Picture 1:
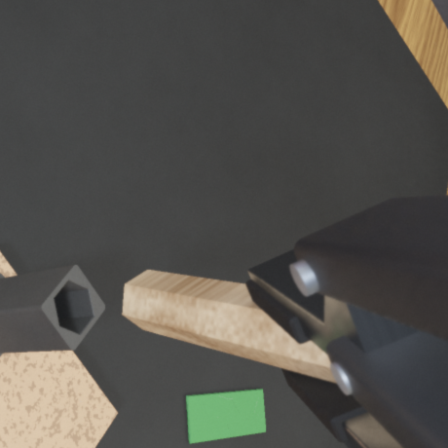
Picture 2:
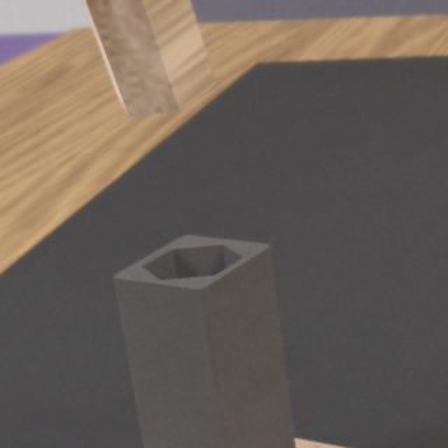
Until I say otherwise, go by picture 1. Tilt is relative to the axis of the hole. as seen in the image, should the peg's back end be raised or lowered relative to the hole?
it should be raised.

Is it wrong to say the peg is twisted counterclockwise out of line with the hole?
Yes

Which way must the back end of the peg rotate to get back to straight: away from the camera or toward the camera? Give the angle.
Away from the camera, 13°

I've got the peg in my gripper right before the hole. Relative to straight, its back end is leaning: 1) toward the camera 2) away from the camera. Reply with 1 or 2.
1

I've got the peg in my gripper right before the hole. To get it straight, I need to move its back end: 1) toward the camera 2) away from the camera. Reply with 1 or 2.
2
